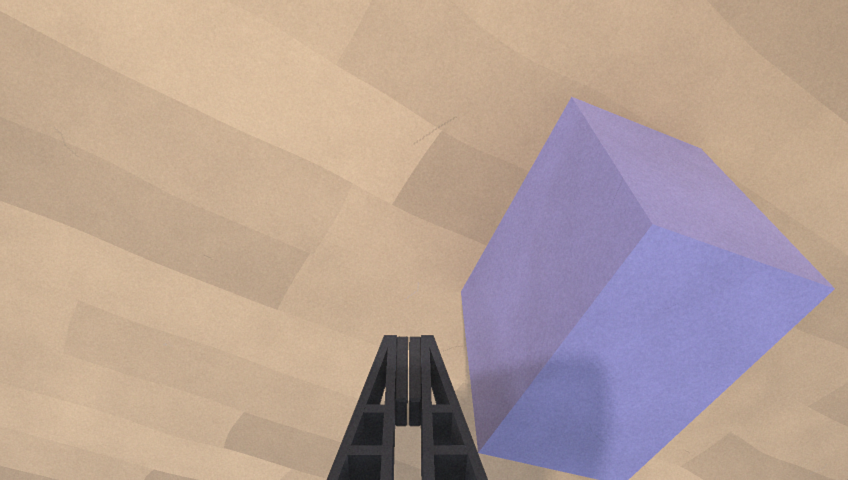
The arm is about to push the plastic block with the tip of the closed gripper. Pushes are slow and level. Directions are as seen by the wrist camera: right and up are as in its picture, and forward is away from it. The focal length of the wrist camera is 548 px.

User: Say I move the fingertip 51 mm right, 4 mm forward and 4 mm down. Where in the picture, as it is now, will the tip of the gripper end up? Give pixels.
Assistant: (633, 364)

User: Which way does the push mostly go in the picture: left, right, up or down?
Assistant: right

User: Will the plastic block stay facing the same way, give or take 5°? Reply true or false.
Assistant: false

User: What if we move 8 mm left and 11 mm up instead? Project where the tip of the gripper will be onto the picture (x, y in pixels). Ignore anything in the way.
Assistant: (371, 300)
